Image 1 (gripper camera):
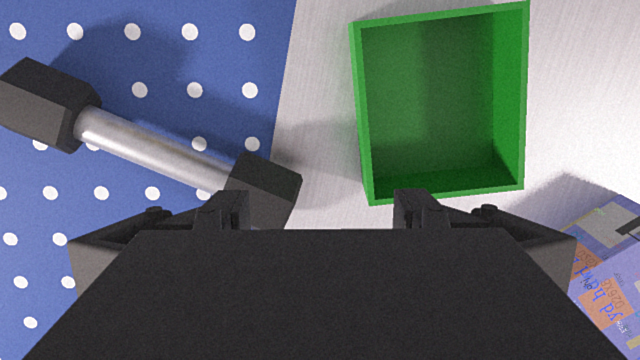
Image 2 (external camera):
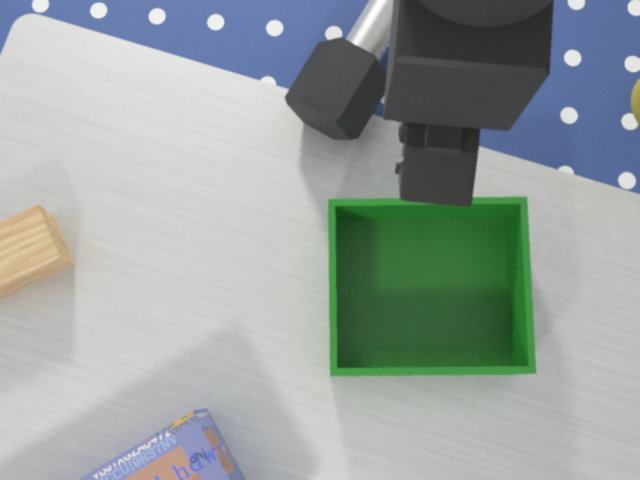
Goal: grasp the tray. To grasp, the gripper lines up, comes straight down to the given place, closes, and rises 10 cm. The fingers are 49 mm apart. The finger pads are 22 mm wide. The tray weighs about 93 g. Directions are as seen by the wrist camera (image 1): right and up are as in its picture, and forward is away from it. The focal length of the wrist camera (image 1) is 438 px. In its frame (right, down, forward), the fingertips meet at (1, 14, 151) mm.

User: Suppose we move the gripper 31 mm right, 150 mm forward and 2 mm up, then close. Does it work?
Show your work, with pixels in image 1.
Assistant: Open fingertips: (330, 197) and (401, 196)
Their height above the table: 22 mm
Way in: a finger hits the tray at (409, 202).
Answer: No.
